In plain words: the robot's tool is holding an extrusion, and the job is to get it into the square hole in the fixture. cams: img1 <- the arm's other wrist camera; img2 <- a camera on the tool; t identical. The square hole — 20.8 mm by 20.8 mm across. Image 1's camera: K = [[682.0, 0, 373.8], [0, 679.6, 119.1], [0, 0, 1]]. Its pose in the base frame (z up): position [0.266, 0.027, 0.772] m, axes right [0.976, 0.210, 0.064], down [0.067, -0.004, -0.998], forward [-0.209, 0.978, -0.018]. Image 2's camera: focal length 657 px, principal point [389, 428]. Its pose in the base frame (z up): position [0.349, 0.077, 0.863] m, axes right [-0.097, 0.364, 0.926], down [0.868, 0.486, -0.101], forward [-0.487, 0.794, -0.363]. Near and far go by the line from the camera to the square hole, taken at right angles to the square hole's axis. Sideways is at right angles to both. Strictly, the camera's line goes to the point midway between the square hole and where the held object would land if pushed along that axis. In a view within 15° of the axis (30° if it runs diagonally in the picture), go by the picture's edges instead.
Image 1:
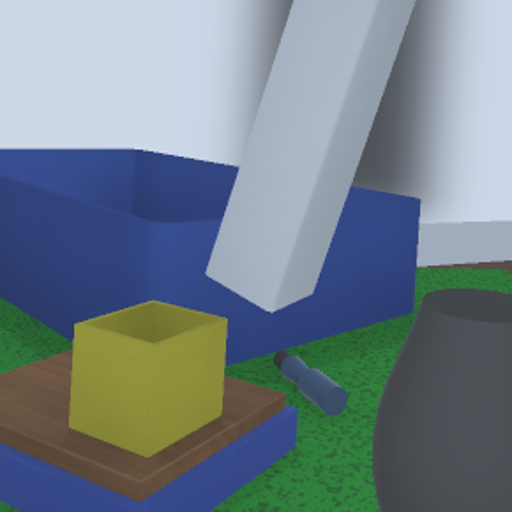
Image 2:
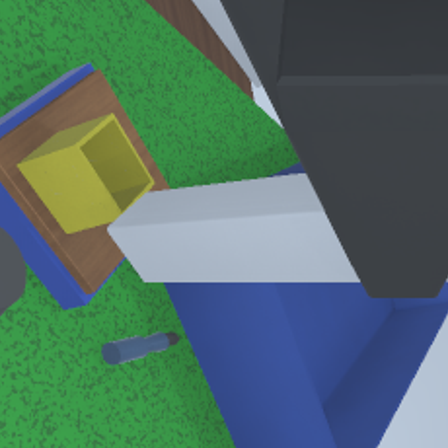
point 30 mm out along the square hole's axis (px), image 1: [161, 191]

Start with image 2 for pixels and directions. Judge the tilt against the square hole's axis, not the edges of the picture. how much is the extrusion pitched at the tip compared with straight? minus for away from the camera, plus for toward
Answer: -16°

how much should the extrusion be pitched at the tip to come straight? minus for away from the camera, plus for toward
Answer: +16°
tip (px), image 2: [147, 237]
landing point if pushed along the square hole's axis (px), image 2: [126, 243]
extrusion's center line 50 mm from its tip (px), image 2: [266, 230]
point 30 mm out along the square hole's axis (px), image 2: [197, 140]
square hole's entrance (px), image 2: [117, 165]

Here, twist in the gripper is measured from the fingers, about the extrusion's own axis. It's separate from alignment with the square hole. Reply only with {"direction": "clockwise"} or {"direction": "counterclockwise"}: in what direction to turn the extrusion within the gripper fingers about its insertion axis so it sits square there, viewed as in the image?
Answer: {"direction": "counterclockwise"}

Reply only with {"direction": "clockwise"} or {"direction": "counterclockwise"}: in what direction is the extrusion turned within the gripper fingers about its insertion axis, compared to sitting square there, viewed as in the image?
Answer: {"direction": "clockwise"}
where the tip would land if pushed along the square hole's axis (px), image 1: [258, 316]
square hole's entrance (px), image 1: [153, 321]
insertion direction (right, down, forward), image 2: [-0.93, 0.10, 0.36]
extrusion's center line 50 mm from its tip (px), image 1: [326, 88]
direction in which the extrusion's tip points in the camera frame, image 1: [-0.33, 0.93, 0.15]
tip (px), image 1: [260, 283]

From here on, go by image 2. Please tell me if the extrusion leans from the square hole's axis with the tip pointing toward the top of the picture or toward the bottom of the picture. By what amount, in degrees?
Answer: up, 5°

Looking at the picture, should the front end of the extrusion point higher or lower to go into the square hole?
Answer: lower
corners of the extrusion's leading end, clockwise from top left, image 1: [202, 273], [252, 257], [315, 292], [270, 313]
